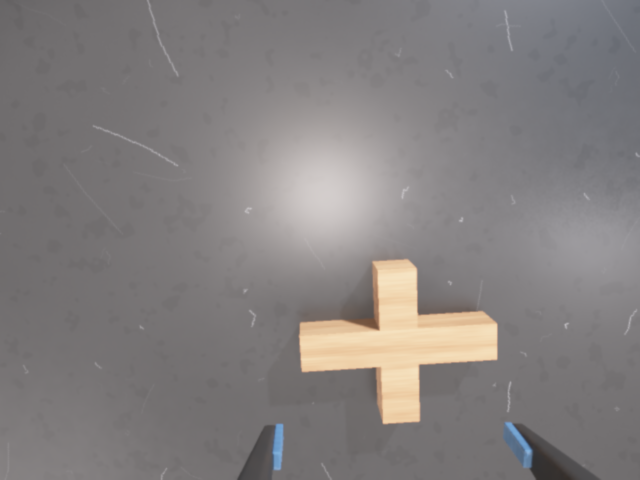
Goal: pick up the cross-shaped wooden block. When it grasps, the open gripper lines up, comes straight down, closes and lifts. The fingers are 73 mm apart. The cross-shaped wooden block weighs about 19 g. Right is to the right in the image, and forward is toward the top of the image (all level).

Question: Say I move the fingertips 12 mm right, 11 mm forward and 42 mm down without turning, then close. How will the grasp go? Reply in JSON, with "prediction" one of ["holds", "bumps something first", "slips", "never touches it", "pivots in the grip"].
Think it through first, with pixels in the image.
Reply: Open fingertips: [317, 350] and [492, 350]
Their height above the table: 12 mm
Way in: a finger hits the cross-shaped wooden block at [312, 348].
Answer: {"prediction": "bumps something first"}
